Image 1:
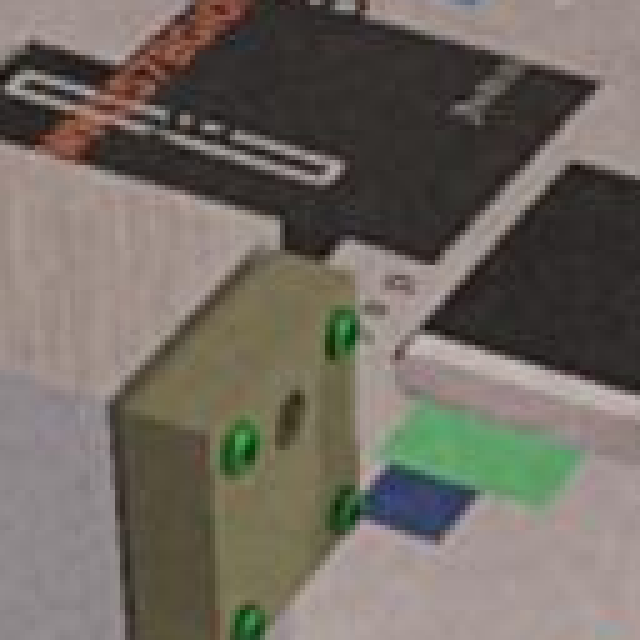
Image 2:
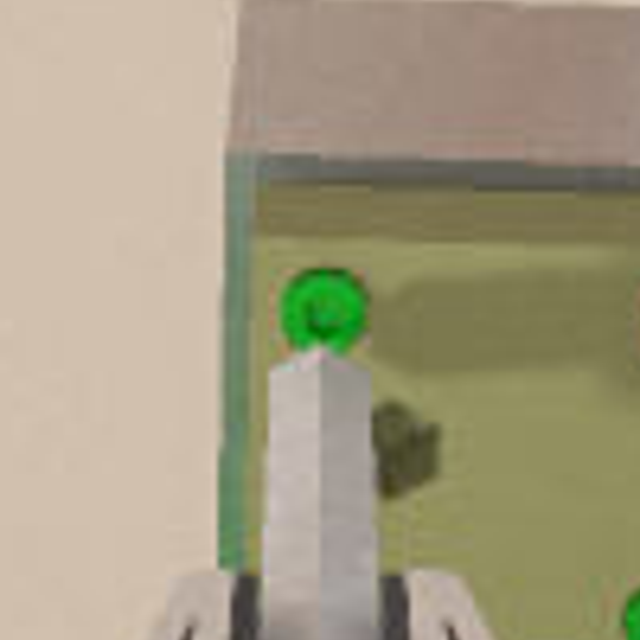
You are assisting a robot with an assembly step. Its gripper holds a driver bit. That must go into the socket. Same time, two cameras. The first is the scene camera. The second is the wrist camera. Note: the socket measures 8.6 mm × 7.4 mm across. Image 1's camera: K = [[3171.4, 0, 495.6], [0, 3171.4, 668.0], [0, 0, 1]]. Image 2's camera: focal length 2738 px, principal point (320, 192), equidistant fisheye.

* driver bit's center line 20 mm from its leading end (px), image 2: (319, 516)
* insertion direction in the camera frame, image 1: [-0.90, -0.29, 0.31]

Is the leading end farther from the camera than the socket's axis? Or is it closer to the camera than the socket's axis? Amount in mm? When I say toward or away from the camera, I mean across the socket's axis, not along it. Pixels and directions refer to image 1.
4 mm farther
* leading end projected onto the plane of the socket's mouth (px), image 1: (327, 340)
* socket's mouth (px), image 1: (291, 421)

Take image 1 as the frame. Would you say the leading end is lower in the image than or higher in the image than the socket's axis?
higher

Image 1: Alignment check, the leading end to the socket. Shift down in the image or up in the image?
down
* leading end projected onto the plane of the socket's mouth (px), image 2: (319, 334)
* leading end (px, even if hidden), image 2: (319, 393)
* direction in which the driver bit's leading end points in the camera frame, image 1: [-0.90, -0.29, 0.31]

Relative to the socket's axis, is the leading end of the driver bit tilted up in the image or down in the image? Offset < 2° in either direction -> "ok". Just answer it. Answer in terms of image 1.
ok
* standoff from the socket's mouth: 11 mm
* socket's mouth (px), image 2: (391, 453)
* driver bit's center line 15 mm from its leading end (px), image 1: (520, 397)
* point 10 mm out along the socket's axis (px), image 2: (394, 510)
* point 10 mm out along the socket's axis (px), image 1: (364, 443)
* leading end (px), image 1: (408, 364)
